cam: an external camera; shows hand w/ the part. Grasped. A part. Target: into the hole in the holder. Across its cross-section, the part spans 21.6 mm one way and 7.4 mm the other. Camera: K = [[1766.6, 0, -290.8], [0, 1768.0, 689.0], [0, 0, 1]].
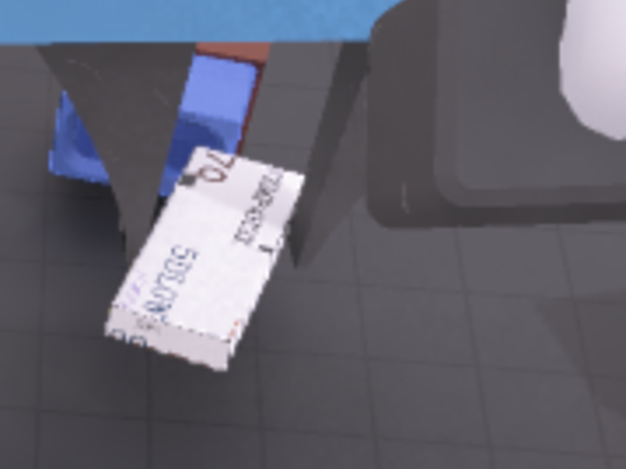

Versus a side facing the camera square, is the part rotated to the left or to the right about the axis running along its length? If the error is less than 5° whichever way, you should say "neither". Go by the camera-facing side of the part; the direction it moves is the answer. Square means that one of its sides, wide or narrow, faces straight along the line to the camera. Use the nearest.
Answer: left
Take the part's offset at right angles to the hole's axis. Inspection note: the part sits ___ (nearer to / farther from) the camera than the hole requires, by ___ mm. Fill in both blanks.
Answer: Nearer to, 2.3 mm
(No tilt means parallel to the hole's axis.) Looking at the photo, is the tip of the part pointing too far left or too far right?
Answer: It's pointing too far right.
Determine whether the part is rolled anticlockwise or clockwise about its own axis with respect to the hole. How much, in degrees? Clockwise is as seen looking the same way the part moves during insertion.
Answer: 0.0°
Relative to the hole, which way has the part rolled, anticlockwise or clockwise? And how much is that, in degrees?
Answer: 0.0°
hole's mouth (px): [141, 149]
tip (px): [247, 176]
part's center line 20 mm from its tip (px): [215, 241]
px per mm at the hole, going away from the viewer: 4.4
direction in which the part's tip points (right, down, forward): [0.45, -0.73, 0.51]
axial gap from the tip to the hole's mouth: 4.4 mm
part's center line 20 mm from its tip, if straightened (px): [230, 246]
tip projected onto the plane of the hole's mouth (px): [251, 162]
